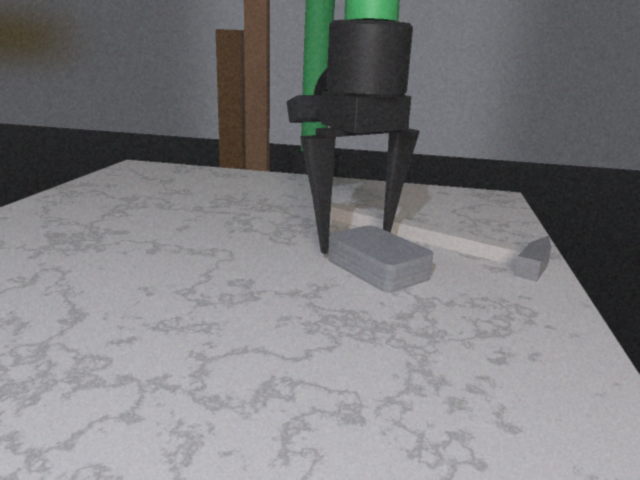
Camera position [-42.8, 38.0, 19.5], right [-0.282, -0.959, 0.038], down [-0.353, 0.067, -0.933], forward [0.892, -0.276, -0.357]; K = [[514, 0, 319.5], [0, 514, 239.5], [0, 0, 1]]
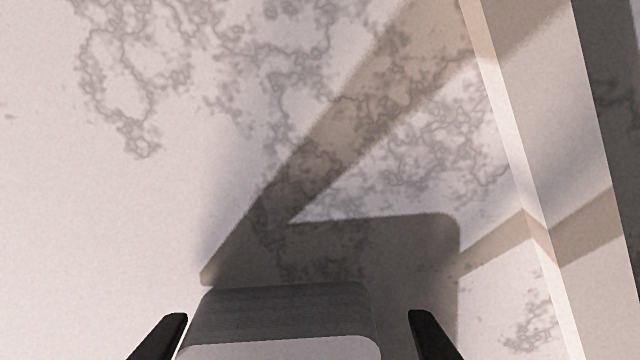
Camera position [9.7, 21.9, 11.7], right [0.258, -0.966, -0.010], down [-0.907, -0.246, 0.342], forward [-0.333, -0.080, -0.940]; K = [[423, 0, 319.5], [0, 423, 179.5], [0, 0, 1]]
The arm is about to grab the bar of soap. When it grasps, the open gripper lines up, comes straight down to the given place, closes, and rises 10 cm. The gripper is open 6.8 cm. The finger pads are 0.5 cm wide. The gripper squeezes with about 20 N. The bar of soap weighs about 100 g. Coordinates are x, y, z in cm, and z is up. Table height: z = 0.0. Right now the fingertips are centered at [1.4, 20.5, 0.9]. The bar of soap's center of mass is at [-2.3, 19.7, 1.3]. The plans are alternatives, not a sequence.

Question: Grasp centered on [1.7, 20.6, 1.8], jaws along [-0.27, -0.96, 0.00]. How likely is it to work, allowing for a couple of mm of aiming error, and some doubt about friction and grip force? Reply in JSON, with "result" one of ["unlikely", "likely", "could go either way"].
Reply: {"result": "unlikely"}

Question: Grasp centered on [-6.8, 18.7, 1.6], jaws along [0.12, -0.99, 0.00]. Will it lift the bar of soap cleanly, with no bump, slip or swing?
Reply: No.
